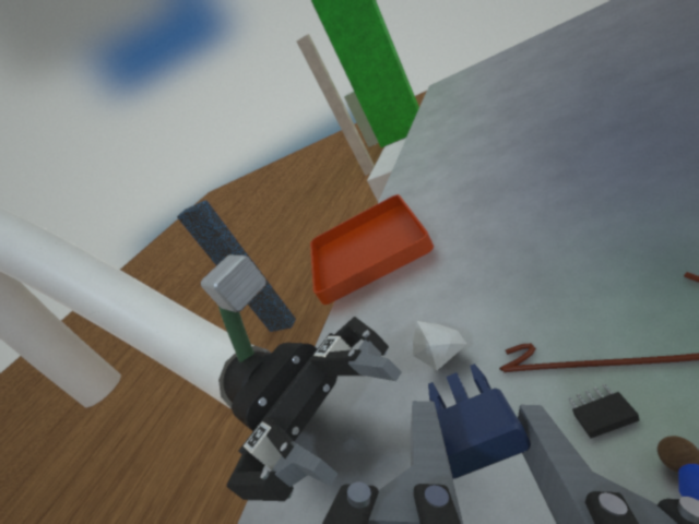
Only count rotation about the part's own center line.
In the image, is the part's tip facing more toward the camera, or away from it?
away
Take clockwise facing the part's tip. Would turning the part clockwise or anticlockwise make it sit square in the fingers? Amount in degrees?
anticlockwise, 28 degrees
